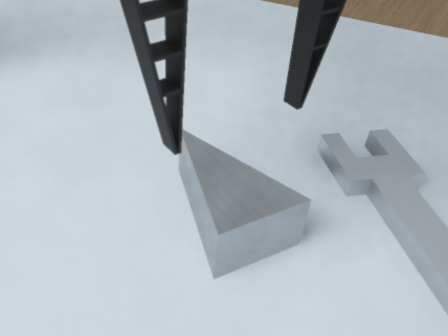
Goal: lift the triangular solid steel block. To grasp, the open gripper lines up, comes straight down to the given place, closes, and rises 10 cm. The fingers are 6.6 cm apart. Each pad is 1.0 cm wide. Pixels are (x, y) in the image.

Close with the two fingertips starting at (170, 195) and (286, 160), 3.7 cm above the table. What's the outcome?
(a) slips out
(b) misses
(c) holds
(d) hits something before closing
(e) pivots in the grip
b
